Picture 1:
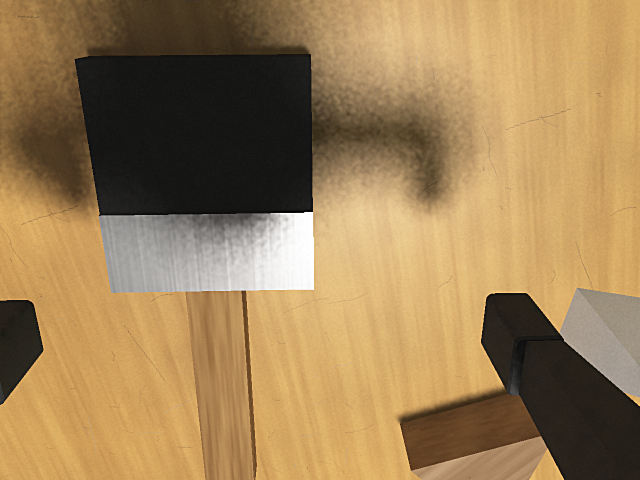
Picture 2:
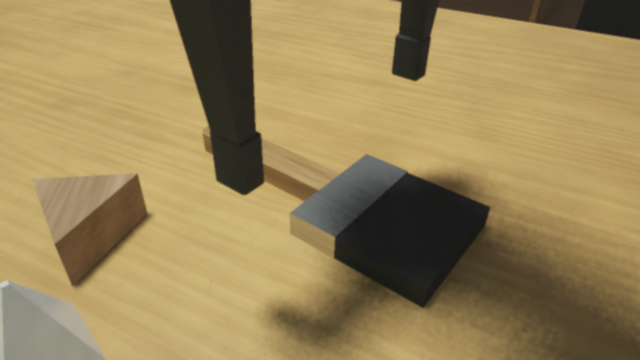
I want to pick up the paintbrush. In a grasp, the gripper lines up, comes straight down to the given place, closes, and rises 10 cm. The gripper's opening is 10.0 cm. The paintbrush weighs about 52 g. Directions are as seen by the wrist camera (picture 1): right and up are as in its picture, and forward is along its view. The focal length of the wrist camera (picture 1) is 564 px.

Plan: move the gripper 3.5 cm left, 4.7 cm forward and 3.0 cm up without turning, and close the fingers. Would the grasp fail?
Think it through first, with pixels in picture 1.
Open fingertips: (0, 205) and (326, 201)
Their height above the table: 0.8 cm
Way in: clear.
The fingers overlap it by 0.5 cm from their tips.
Width at the pads: 6.5 cm
Once gripped, the pads press on it about 5° from head-on.
Weight: about 52 g
Center of mass: (213, 255), 1.8 cm horizontally from the middle of where it's gripped
The pads can hold that.
Answer: No.

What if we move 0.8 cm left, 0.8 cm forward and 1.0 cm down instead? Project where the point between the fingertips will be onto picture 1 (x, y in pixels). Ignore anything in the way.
(233, 359)

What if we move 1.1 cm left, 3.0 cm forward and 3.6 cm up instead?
(236, 179)

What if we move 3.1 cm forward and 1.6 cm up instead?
(274, 251)
